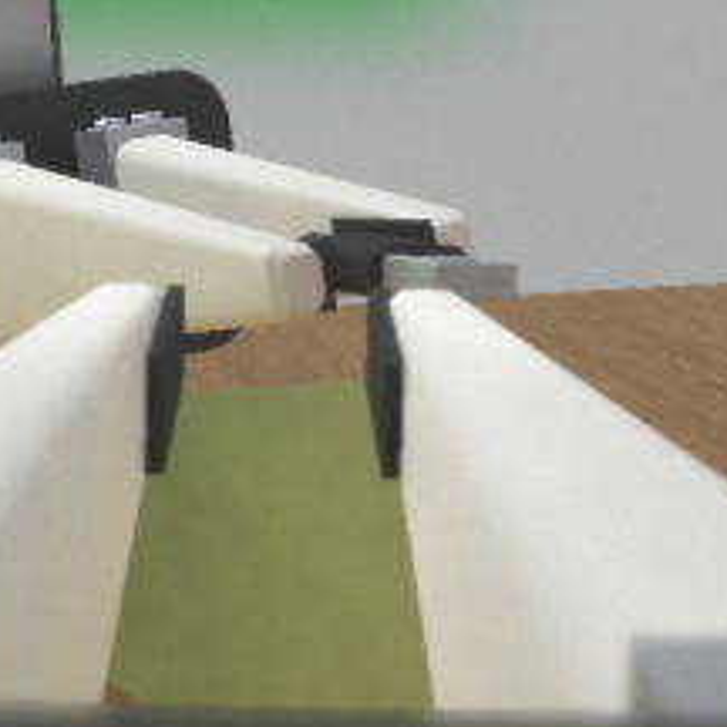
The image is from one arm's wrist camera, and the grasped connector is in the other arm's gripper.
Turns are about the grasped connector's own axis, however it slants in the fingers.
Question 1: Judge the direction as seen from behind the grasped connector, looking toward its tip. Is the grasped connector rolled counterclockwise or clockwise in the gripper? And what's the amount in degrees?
11° counterclockwise

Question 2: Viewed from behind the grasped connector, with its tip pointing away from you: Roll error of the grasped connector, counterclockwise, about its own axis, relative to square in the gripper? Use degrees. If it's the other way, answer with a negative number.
11

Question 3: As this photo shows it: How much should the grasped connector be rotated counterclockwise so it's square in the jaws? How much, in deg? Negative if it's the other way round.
11

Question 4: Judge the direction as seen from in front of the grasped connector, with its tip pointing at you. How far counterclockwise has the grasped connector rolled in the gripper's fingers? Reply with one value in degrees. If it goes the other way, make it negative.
-11

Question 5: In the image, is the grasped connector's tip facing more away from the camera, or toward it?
Toward
